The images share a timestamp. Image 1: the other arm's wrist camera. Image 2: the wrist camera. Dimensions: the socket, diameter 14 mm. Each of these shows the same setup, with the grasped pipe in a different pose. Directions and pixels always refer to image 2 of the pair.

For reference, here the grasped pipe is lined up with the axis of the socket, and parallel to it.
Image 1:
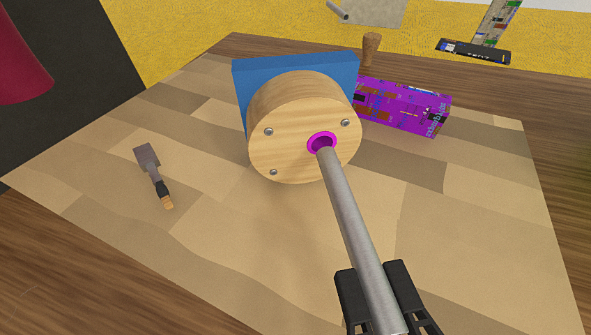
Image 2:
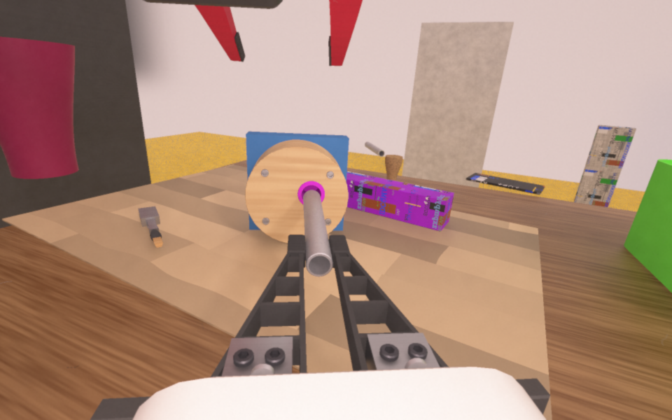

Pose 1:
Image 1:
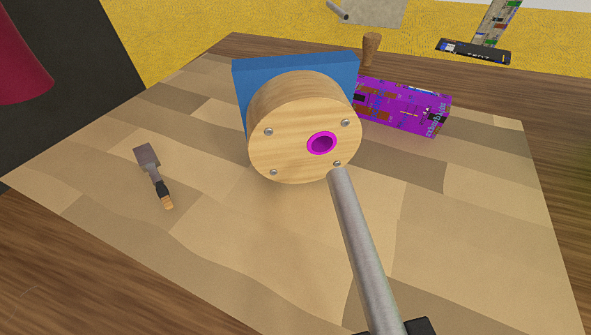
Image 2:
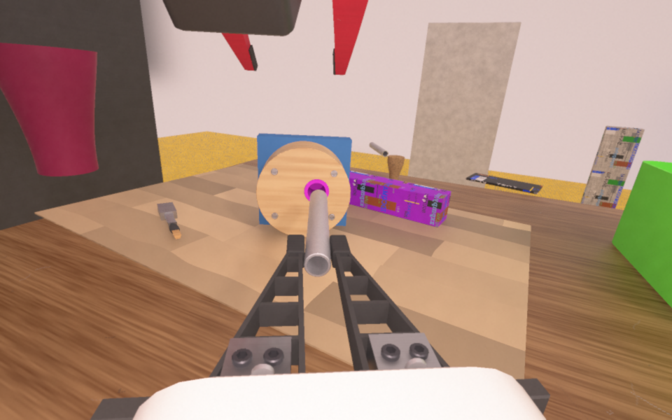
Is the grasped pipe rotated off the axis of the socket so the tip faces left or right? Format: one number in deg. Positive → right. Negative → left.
+2
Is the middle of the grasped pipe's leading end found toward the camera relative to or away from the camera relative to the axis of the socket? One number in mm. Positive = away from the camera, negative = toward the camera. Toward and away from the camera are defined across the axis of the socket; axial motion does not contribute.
-4.6
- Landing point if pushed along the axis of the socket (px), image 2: (317, 185)

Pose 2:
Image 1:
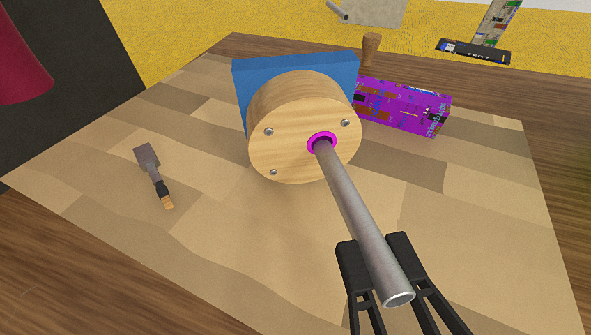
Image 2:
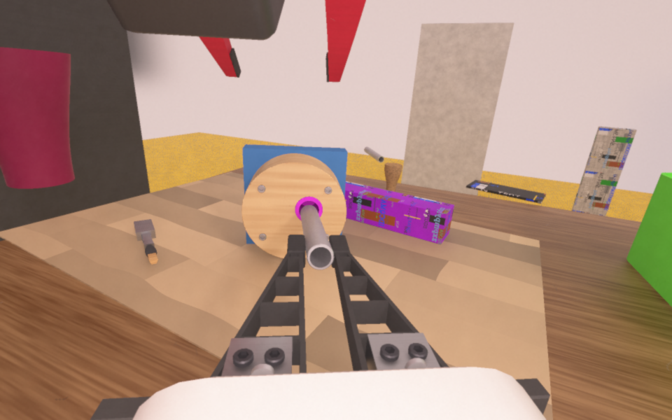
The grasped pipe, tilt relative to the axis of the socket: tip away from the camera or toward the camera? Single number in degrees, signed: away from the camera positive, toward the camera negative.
+9
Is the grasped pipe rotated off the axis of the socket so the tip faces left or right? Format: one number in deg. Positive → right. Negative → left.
-2
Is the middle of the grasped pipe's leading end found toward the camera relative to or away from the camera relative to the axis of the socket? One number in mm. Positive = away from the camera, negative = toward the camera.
+1.8
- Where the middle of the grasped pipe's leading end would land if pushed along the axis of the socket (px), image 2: (308, 212)

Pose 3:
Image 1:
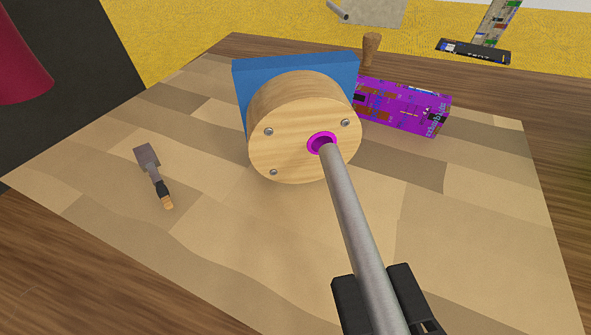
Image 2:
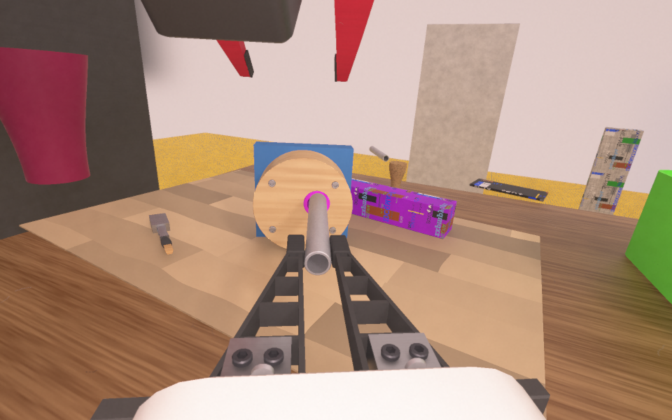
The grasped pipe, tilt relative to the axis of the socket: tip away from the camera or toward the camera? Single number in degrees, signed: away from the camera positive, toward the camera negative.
+2
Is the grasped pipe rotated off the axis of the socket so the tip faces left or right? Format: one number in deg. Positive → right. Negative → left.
+2
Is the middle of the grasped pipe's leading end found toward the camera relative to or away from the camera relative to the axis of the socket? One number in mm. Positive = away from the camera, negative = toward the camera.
-6.1
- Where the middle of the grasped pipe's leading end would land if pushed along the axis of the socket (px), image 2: (317, 195)

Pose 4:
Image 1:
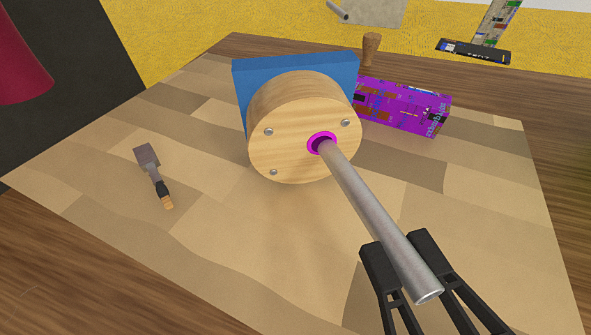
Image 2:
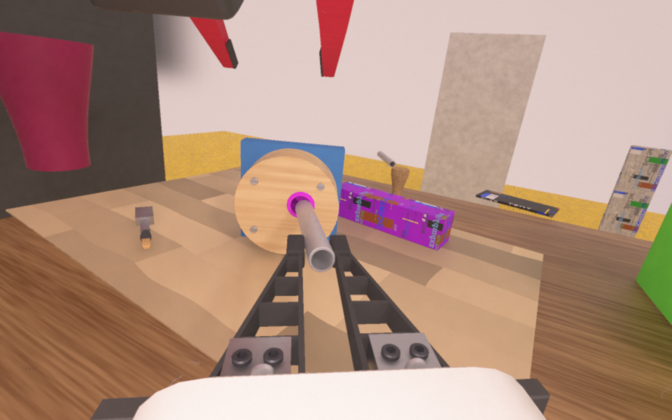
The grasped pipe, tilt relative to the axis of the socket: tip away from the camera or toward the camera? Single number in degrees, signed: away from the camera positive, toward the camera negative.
+7
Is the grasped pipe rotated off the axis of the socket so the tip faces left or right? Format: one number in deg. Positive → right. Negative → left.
-7
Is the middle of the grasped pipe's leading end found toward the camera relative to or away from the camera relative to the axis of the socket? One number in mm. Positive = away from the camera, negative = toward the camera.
+1.0
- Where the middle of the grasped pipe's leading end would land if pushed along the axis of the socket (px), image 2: (304, 207)
